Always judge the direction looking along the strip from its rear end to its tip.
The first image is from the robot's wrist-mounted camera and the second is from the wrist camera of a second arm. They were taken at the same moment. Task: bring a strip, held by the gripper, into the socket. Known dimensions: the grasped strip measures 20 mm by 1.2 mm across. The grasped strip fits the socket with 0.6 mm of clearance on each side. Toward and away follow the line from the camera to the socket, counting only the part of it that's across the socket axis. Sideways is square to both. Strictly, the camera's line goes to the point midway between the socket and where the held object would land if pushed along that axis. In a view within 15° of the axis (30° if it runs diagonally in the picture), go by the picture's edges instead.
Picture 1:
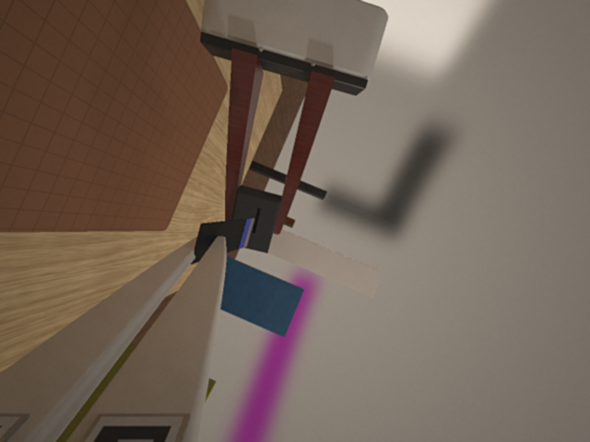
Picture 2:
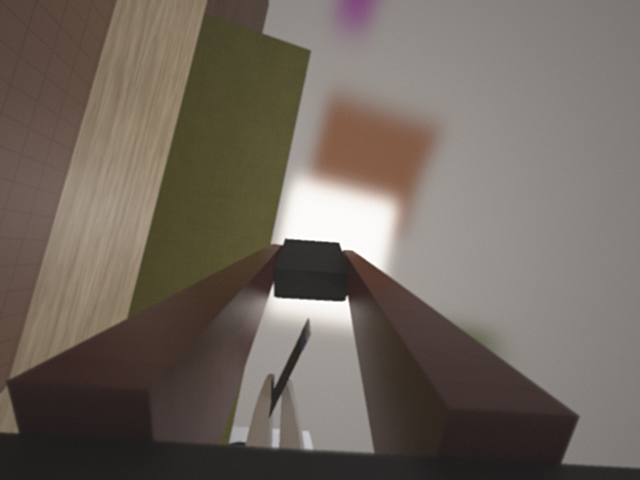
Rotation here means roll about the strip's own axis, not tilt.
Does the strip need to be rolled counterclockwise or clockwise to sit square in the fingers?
counterclockwise
